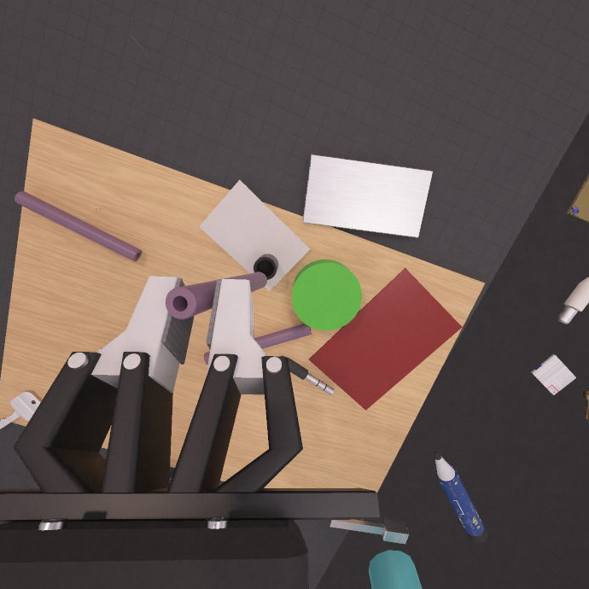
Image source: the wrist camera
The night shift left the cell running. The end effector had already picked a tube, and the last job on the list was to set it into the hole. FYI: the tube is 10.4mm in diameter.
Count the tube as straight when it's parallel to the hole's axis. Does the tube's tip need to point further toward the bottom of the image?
No
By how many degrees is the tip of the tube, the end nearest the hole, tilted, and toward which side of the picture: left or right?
8° to the right
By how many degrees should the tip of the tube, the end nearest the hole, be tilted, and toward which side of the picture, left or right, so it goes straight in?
8° to the left
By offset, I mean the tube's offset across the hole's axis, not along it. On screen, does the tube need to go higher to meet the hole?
Yes
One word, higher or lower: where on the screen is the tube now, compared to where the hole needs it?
lower
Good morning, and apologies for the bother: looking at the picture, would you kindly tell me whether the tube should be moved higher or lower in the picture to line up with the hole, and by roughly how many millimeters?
Higher, by 1 mm
